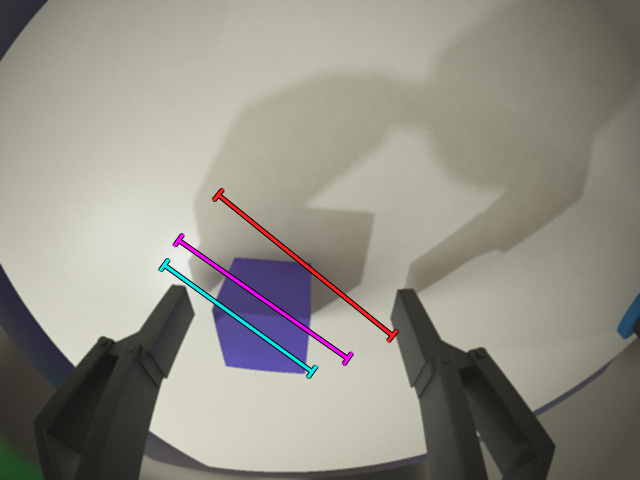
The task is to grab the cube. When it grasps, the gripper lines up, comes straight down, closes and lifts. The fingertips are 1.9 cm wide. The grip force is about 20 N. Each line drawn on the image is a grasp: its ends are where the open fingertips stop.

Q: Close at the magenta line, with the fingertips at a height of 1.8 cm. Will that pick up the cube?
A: Yes.
